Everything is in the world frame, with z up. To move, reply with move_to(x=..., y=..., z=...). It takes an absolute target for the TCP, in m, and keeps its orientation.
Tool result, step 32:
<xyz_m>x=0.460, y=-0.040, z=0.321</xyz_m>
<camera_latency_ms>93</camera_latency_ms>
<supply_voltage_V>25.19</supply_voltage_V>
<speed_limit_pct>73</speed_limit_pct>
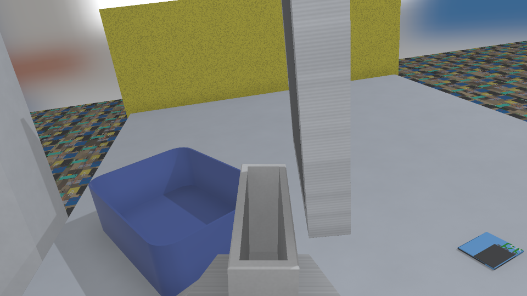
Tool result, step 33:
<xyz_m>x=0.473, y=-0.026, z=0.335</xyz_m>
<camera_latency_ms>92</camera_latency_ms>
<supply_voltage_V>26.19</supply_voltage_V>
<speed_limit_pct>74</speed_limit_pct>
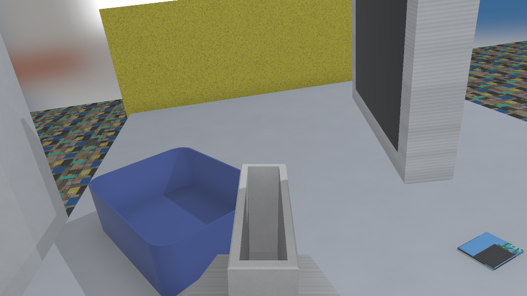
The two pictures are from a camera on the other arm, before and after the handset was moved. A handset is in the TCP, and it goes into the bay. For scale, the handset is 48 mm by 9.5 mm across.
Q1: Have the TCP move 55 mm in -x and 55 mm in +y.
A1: move_to(x=0.418, y=0.029, z=0.335)

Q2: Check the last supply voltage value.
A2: 26.19 V
